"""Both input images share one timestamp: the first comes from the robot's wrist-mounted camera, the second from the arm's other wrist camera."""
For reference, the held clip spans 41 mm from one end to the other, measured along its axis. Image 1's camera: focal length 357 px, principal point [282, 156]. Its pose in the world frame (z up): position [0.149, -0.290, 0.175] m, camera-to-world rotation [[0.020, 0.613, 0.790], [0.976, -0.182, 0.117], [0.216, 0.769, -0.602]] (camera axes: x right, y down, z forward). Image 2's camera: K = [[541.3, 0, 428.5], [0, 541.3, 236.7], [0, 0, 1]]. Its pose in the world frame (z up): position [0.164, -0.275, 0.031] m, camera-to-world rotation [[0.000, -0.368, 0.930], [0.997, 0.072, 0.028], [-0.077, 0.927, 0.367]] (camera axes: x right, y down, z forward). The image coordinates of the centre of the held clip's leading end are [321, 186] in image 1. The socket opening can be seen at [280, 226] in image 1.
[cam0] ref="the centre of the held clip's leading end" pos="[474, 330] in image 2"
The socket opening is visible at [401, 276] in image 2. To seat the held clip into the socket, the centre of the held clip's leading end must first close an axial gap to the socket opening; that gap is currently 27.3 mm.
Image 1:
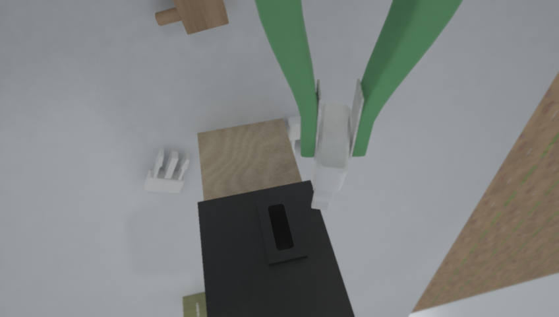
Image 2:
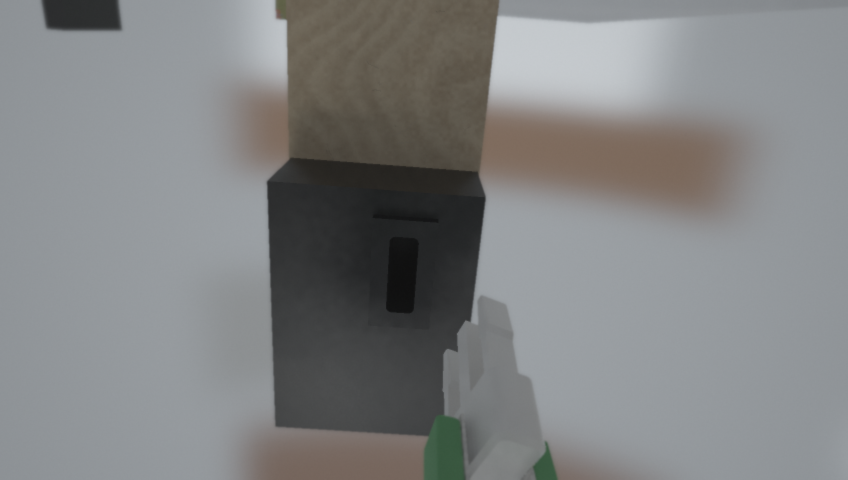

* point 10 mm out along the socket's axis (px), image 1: [279, 215]
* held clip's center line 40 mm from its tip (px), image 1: [334, 135]
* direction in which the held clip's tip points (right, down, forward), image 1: [-0.01, 0.48, 0.88]
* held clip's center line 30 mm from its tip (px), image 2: [483, 434]
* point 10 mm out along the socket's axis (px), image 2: [400, 292]
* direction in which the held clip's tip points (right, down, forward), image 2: [0.02, -0.51, 0.86]
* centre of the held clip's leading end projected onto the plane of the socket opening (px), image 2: [466, 279]
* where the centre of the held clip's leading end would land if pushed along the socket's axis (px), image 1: [317, 217]
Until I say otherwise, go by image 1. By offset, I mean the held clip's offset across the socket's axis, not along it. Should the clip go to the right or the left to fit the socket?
It should go to the left.
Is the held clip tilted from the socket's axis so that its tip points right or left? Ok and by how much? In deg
left, 2°
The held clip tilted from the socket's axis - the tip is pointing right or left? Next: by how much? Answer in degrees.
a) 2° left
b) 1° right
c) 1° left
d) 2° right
a
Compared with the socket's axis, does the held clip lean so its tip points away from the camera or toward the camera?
away
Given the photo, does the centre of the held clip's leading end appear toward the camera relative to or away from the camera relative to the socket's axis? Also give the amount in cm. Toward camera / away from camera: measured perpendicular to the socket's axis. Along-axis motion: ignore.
away, 0.53 cm
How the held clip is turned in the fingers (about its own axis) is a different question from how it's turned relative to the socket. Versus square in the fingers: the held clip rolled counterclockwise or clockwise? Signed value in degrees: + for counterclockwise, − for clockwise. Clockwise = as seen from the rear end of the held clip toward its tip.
-8
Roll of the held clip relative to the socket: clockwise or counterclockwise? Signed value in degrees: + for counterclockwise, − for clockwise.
-20
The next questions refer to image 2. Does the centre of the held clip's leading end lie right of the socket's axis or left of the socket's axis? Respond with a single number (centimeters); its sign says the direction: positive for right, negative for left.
1.84
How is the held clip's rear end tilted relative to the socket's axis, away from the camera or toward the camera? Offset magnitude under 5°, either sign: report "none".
away
